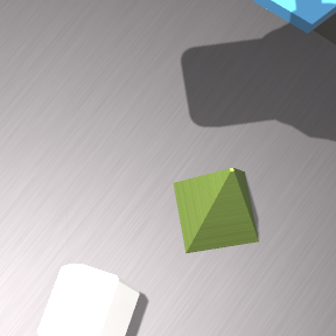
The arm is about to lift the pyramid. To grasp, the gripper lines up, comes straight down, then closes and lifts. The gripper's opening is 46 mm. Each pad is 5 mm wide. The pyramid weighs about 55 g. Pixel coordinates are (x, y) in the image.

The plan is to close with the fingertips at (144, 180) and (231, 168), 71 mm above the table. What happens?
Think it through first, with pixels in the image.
Way in: a finger hits the pyramid at (234, 168).
Answer: A finger hits the pyramid on the way in.
